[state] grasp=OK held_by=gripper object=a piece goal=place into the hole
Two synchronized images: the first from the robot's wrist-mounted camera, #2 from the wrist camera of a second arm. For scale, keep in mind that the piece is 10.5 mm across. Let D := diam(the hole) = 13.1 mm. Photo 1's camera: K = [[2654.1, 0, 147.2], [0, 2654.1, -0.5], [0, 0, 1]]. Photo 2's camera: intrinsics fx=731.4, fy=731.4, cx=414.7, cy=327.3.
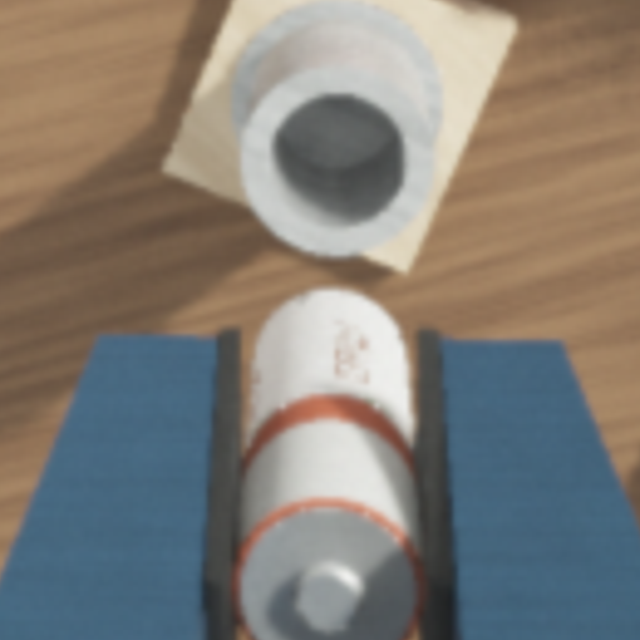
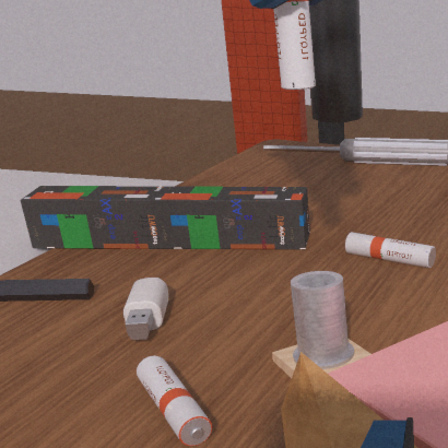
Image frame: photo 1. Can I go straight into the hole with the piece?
Yes. It's lined up and straight, so slide it straight in.
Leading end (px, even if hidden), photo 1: (329, 361)
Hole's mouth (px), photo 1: (337, 161)
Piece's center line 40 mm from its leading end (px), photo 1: (328, 565)
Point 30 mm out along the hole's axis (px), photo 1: (339, 237)
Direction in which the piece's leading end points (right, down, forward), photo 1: [0.07, -0.15, 0.99]
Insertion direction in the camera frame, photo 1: [0.07, -0.15, 0.99]
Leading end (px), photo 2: (298, 87)
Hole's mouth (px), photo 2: (316, 280)
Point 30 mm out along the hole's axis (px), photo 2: (308, 195)
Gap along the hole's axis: 64.1 mm
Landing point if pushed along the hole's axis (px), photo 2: (316, 279)
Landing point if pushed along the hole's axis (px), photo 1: (329, 167)
